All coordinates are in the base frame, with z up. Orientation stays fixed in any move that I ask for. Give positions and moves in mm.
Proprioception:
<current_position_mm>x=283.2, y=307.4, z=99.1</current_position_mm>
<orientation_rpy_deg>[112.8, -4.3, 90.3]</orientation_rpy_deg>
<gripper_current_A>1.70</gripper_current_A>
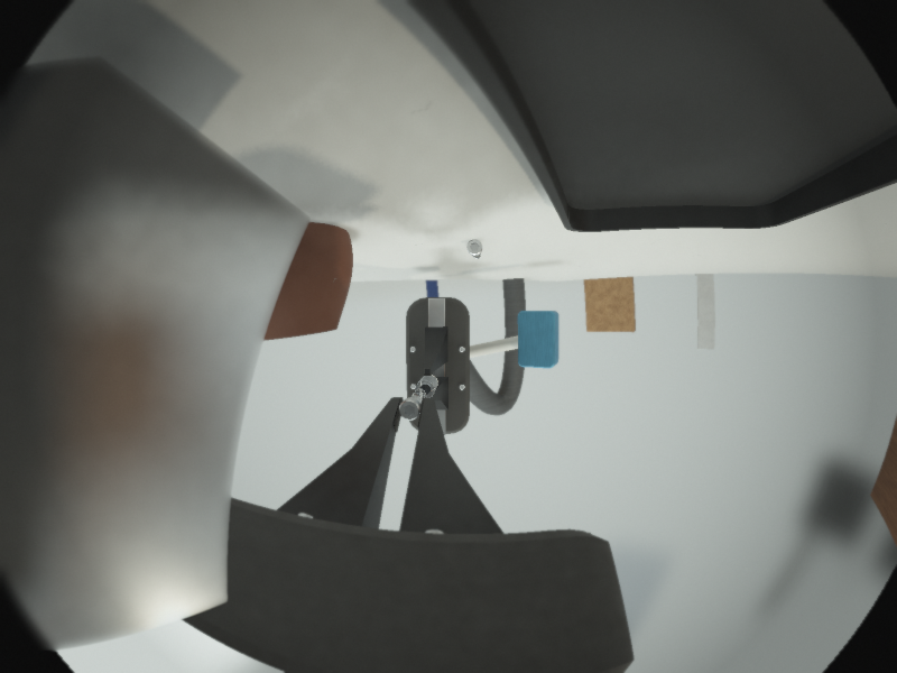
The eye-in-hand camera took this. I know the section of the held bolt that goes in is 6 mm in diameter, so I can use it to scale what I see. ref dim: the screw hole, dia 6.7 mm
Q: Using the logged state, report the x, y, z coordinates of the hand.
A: x=283.2, y=307.4, z=99.1
